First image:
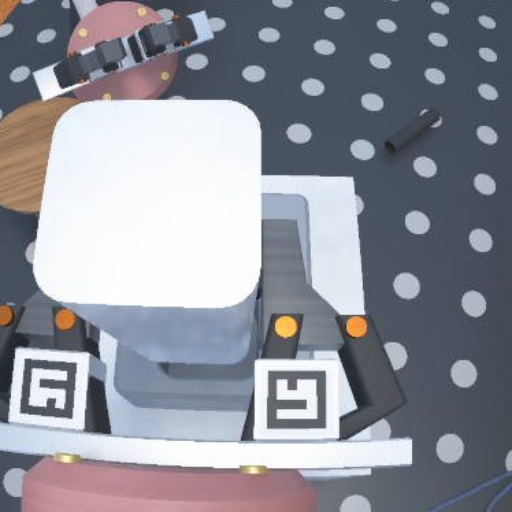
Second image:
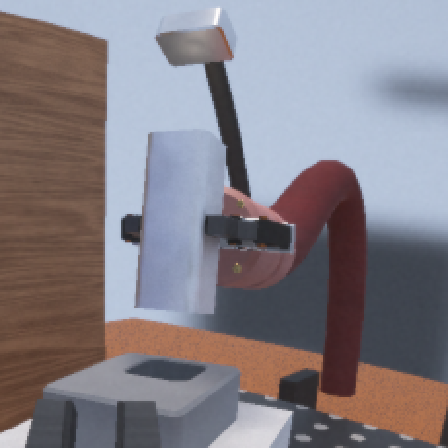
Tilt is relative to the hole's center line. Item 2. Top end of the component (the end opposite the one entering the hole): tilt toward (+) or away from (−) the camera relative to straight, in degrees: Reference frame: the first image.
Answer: 7.7°

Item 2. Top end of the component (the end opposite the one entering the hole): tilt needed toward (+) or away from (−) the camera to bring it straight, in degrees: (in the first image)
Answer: -7.7°

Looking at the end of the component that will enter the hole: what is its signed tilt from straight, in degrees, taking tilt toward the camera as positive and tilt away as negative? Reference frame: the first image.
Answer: -7.7°

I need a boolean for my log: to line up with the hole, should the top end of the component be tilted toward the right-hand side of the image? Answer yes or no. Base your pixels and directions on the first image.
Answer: yes

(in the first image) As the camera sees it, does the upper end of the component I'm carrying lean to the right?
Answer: No

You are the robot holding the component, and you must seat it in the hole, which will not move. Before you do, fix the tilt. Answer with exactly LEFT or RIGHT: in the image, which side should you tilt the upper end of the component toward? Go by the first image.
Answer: RIGHT

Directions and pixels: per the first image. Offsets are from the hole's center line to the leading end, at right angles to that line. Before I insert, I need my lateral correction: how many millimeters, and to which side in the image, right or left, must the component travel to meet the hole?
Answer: 3 mm, right

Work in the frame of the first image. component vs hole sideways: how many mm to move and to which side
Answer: 3 mm, right

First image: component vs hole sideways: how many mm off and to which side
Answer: 3 mm, left

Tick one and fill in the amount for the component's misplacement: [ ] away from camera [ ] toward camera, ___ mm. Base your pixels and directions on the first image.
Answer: Toward camera, 2 mm
